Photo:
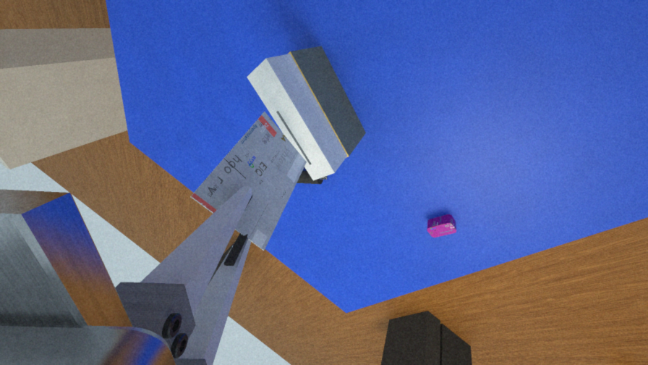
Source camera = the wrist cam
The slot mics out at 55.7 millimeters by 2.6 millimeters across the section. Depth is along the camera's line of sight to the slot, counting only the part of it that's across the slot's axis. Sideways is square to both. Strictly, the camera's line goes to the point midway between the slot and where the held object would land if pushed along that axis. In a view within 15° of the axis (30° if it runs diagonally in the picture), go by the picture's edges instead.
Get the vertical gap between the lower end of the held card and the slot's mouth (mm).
16.6 mm
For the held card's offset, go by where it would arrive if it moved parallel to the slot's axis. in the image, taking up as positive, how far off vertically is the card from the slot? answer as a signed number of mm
+4.0 mm
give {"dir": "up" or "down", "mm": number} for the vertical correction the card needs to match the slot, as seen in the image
{"dir": "down", "mm": 4.0}
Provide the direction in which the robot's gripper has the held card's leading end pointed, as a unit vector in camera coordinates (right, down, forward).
[0.26, -0.71, 0.65]
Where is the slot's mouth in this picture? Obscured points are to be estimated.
[294, 139]
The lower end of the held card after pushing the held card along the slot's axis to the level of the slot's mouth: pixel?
[297, 131]
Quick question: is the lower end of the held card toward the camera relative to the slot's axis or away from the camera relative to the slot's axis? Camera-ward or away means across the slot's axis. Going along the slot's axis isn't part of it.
toward
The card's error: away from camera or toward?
Toward the camera.
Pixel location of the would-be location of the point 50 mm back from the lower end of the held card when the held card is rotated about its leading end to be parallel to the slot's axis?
[246, 167]
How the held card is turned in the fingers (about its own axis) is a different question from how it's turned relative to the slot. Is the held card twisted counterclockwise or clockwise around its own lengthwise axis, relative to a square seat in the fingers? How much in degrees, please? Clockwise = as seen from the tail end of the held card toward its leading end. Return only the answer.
counterclockwise, 32 degrees
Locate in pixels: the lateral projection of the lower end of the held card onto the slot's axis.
[284, 146]
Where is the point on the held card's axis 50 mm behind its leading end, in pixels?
[259, 181]
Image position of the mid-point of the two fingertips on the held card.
[249, 208]
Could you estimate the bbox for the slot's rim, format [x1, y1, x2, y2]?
[276, 110, 311, 164]
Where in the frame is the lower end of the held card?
[287, 138]
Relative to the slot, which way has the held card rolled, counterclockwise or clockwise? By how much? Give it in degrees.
clockwise, 3 degrees
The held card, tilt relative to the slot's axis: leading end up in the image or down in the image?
up
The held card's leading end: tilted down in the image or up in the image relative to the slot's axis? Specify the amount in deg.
up, 14 degrees
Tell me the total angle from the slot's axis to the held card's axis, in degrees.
14 degrees
